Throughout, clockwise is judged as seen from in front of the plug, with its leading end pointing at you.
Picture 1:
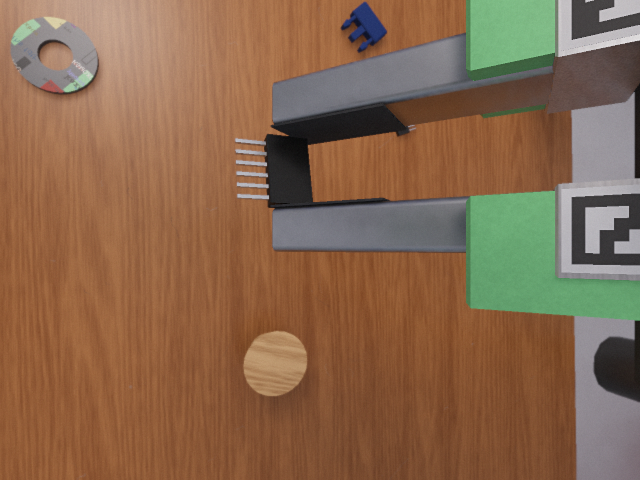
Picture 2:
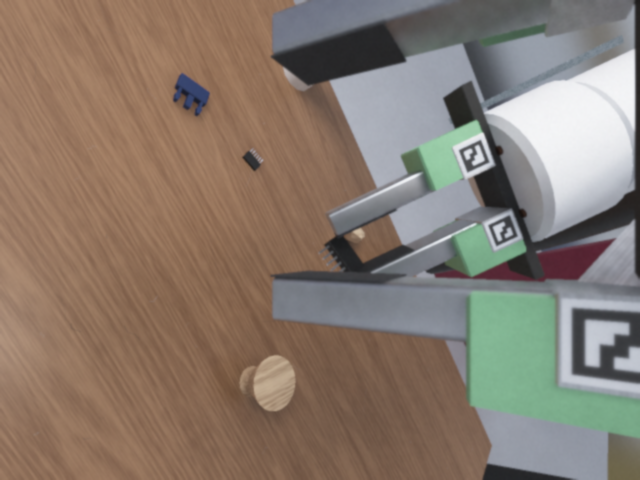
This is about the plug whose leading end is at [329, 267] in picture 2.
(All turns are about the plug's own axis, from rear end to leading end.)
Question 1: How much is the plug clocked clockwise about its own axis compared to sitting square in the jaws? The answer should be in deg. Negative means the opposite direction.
-14
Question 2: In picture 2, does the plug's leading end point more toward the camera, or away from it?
Toward
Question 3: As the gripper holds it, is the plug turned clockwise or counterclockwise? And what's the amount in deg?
14° counterclockwise
